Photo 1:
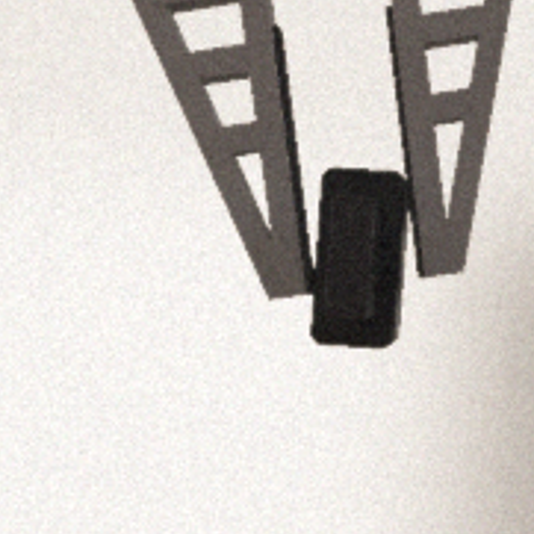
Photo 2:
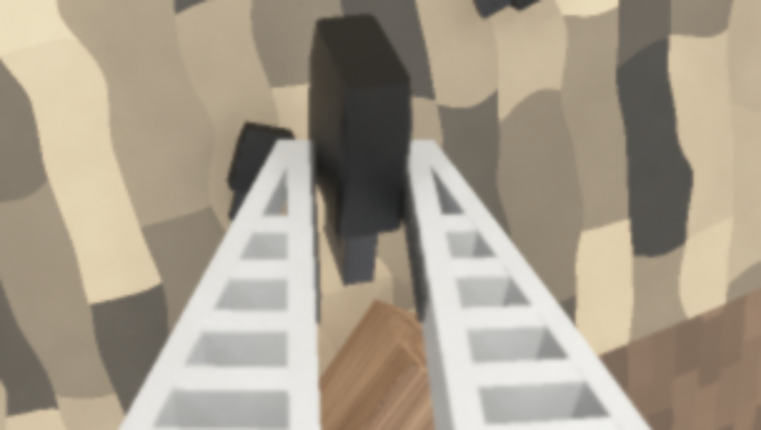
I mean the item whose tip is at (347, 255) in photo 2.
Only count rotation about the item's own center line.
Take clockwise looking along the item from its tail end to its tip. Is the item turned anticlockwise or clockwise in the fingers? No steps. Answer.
anticlockwise

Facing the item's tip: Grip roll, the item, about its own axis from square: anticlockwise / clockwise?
clockwise

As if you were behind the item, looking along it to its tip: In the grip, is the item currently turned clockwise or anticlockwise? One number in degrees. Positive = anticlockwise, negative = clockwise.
12

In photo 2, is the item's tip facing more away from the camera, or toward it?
away
